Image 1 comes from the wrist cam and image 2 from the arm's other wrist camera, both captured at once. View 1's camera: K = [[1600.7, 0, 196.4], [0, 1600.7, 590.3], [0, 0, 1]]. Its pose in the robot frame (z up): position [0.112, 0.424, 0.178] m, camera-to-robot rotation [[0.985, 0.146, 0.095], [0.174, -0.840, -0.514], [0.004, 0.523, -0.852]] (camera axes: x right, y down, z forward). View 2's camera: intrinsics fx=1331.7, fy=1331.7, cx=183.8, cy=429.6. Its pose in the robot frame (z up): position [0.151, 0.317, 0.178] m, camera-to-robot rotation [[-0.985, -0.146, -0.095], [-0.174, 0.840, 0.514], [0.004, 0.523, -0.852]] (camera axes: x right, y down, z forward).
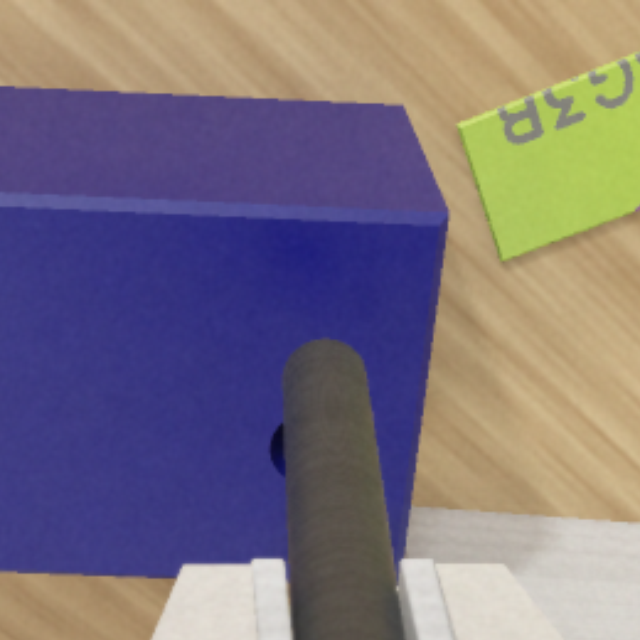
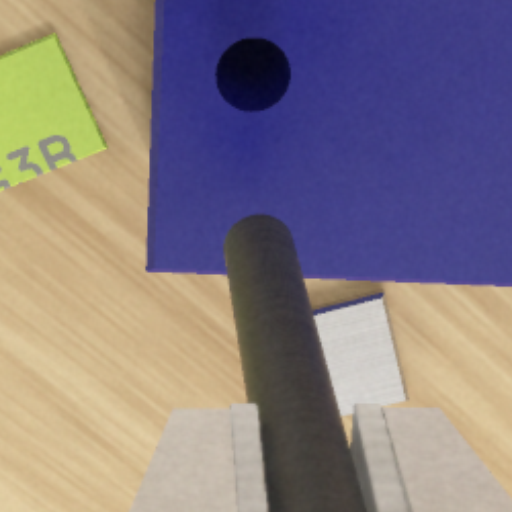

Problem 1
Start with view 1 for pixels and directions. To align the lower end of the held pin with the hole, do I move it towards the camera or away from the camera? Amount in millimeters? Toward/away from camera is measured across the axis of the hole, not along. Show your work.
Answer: View 1: tip at (324, 378), hole at (310, 448)
View 2: tip at (258, 247), hole at (253, 75)
Let g be the gap along the axis, d the offset away from view 1's camera, and s the offset to the right in view 1
s ≈ 2.2 mm
In view 1 it looks -5.8 mm out along the axis: 0.45 g + 0.89 d - 0.01 s = -5.8
In view 2 it looks 16.9 mm out along the axis: 0.29 g - 0.96 d = 16.9
Solving: g = 13.8 mm, d = -13.4 mm
=> 13.4 mm away

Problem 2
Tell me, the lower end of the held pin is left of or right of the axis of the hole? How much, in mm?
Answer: 2.2 mm right

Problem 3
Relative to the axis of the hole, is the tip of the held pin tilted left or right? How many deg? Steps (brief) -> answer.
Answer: Tip at (324, 378)
30 mm back along its center line: (340, 554)
If it were straight, that would be at (355, 554)
The difference has a component of 14.8 px left
At about 14.39 px/mm, that's 14.8 / 14.39 = 1.0 mm
Its back end leans asin(1.0 / 30) = 2° that way, so its tip points right
=> 2° right

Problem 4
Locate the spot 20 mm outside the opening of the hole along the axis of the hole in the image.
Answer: (325, 551)

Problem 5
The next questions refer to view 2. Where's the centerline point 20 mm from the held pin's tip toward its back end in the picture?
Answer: (277, 337)

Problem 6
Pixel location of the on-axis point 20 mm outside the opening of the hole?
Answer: (263, 138)

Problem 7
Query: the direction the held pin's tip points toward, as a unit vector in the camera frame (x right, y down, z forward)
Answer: [-0.04, -0.52, 0.85]

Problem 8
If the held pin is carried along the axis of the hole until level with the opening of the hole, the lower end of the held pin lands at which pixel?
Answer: (252, 196)

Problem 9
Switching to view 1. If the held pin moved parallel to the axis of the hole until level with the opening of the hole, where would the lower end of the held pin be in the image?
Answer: (313, 316)

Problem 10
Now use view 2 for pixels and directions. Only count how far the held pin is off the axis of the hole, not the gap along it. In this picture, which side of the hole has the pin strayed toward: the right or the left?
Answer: It has strayed toward the left.
